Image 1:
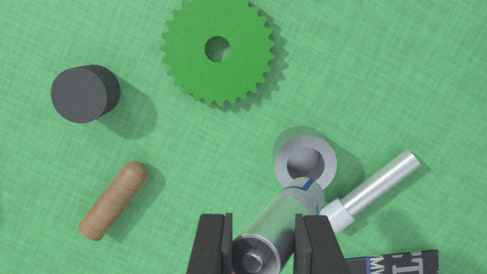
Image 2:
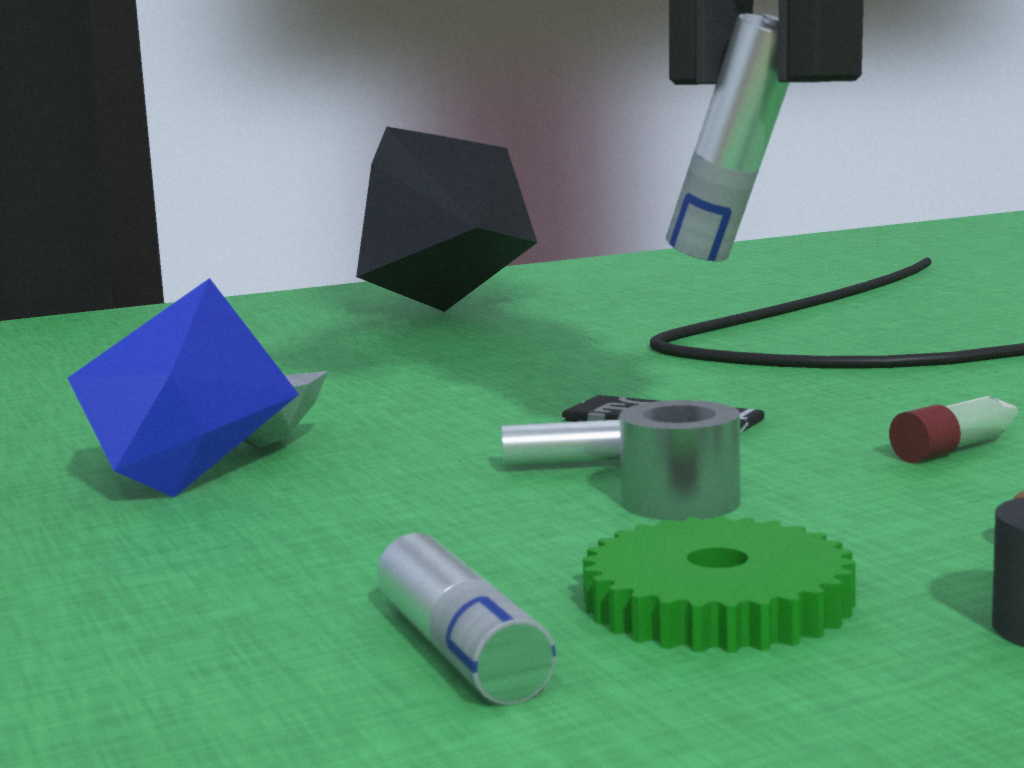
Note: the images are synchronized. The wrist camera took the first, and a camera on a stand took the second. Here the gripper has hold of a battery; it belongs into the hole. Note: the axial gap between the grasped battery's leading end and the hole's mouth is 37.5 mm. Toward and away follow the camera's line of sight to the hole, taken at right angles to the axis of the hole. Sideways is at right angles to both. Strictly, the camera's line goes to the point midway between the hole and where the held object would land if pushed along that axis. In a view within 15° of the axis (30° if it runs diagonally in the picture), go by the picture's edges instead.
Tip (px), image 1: (304, 196)
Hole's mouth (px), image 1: (305, 165)
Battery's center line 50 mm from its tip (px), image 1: (253, 261)
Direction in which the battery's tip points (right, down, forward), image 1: [0.38, -0.21, 0.90]
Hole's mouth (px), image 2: (679, 413)
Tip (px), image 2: (696, 248)
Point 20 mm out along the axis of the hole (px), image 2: (677, 326)
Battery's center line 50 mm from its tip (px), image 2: (772, 24)
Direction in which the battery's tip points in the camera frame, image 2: [-0.26, 0.87, 0.42]
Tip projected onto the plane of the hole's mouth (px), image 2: (699, 416)
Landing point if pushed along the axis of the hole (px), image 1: (294, 166)
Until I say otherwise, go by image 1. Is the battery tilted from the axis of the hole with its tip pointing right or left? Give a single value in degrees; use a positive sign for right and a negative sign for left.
20
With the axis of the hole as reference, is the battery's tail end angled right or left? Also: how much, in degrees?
Left, 20°
